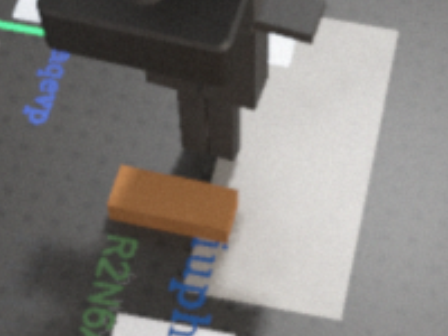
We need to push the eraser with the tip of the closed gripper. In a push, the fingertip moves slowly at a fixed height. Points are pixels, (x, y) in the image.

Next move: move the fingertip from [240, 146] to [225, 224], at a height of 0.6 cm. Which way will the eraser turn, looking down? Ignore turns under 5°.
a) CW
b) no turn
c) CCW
a
